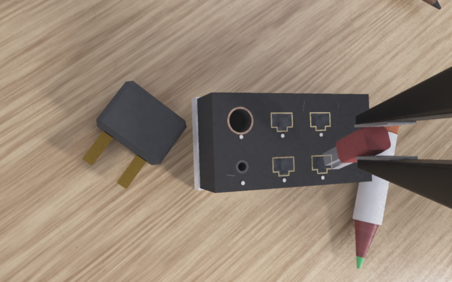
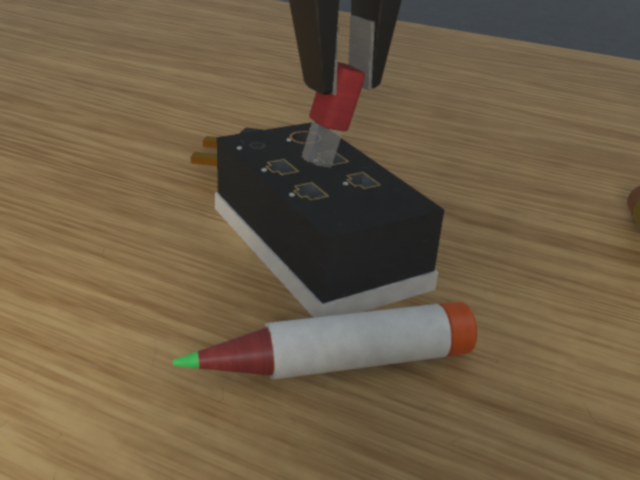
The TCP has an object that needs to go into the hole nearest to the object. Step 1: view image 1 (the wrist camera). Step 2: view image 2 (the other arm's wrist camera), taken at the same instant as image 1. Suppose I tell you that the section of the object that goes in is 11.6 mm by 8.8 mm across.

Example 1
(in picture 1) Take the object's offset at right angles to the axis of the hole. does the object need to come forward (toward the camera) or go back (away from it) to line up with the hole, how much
back, 1 mm
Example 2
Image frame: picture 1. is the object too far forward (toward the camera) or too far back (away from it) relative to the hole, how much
too far forward, 1 mm
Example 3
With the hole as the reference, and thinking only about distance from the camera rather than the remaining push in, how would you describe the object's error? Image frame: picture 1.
Closer to the camera than the target
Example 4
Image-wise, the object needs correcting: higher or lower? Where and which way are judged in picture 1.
Lower
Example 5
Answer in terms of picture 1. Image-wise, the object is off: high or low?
High
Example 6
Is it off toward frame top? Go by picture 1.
Yes
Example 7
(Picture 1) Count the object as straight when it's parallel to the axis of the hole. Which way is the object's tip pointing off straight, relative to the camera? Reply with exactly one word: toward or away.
away
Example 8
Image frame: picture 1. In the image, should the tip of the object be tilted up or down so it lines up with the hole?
up
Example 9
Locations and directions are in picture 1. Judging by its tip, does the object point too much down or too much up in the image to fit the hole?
down
